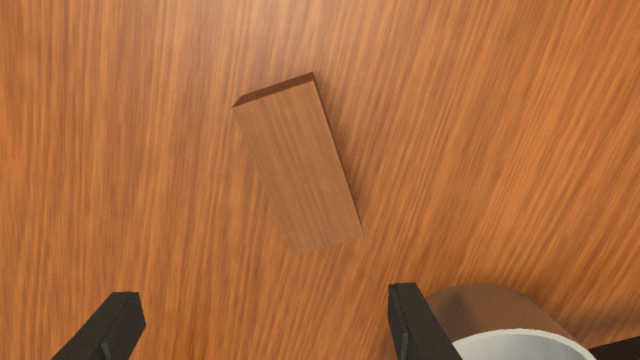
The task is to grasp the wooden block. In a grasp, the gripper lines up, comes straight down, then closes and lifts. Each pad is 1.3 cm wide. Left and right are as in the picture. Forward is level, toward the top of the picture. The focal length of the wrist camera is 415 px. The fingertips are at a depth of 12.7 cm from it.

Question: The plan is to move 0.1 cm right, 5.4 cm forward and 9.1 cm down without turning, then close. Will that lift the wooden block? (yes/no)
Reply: no
